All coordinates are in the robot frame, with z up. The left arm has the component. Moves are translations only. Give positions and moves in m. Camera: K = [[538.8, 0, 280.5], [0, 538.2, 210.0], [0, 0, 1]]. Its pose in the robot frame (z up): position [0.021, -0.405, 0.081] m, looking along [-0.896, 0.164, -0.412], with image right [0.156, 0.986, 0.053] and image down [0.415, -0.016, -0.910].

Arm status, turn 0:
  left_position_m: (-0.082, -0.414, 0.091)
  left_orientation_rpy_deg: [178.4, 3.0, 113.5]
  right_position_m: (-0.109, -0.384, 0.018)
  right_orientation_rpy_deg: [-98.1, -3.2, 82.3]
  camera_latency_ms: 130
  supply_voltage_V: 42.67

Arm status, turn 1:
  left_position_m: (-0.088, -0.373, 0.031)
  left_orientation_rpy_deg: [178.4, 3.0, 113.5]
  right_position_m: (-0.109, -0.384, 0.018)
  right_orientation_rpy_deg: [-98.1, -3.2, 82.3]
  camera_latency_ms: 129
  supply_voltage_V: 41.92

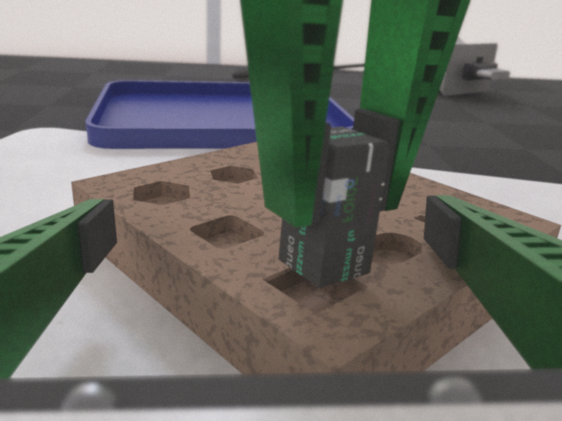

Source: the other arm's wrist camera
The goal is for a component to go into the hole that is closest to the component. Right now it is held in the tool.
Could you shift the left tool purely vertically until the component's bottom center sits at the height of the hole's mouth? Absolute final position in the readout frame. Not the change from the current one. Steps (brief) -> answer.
Now at (-0.088, -0.373, 0.031)
Move by (0.000, 0.000, -0.003)
x: -0.088 + 0.000 = -0.088
y: -0.373 + 0.000 = -0.373
z: 0.031 - 0.003 = 0.028
Answer: (-0.088, -0.373, 0.028)
